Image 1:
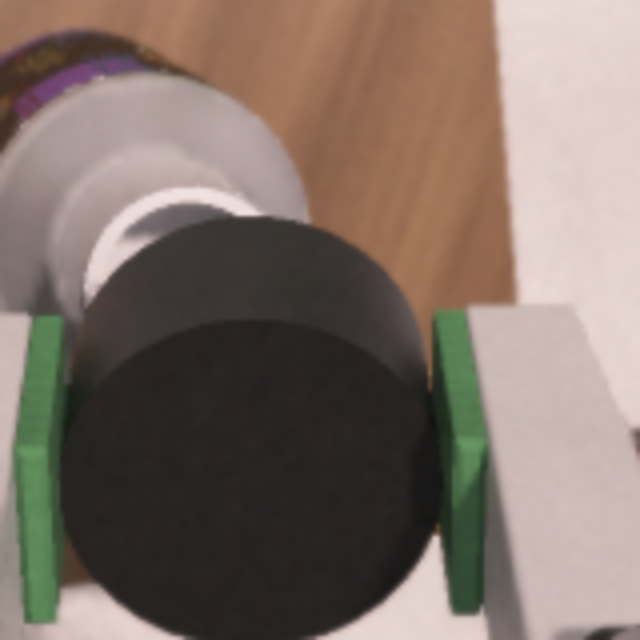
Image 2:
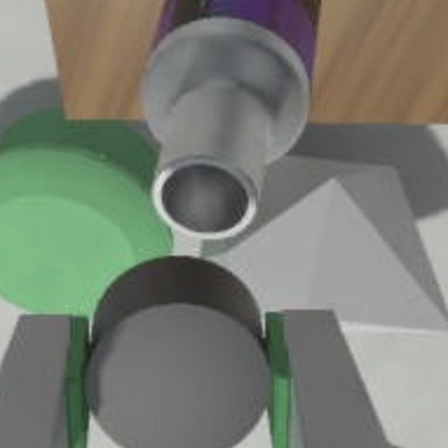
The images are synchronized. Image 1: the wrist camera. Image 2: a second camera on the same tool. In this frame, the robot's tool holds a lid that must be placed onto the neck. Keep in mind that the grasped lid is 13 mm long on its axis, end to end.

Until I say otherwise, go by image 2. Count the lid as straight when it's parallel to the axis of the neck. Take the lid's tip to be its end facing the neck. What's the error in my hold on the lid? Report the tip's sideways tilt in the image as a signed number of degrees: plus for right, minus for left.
-6°
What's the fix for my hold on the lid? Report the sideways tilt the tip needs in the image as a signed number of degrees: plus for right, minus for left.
6°
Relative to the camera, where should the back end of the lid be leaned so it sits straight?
Away from the camera
